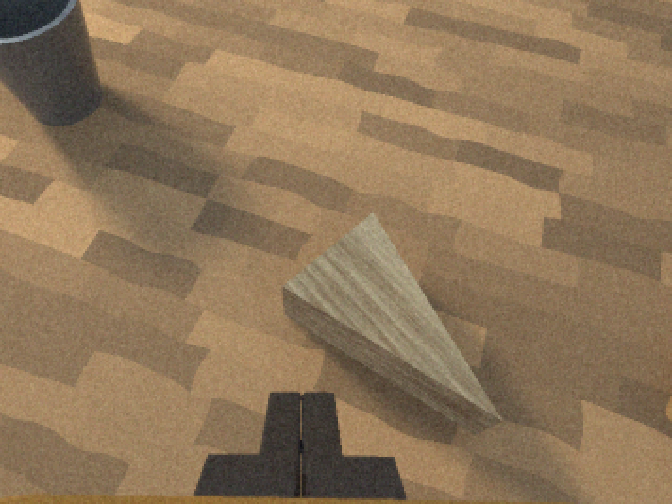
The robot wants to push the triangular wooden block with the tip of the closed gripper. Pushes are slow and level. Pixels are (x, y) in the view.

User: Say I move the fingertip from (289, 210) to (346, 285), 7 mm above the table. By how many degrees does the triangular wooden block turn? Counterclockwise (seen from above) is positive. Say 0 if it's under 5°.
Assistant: 0
